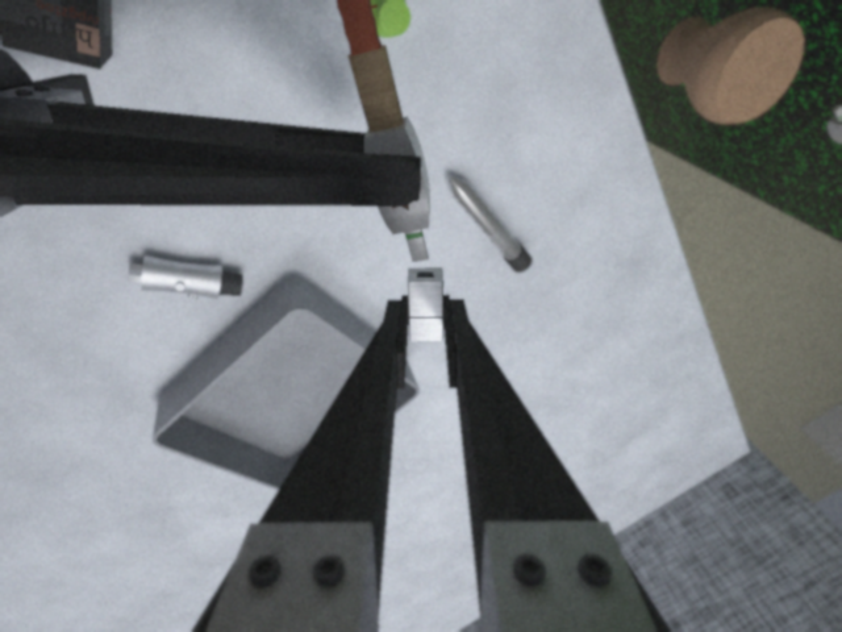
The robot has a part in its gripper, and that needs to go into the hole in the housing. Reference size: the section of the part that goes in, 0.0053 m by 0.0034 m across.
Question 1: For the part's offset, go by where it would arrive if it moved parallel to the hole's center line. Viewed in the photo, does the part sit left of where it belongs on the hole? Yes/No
Yes
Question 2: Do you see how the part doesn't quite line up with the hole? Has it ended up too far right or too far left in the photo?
It's ended up too far left.
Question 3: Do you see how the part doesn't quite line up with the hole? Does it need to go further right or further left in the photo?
It needs to go further right.
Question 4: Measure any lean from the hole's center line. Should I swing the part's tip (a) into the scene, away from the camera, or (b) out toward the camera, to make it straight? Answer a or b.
b
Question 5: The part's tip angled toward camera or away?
away
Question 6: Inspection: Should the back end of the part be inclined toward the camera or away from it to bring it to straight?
The back end should be inclined 4° away from the camera.
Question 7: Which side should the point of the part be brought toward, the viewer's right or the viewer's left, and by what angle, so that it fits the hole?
The viewer's left, 12°
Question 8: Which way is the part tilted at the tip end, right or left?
Right
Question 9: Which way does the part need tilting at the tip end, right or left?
Left
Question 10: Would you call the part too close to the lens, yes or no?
Yes
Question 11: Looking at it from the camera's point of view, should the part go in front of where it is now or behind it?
behind
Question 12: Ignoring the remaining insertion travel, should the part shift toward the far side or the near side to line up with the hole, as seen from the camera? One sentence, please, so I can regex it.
It should shift toward the far side.
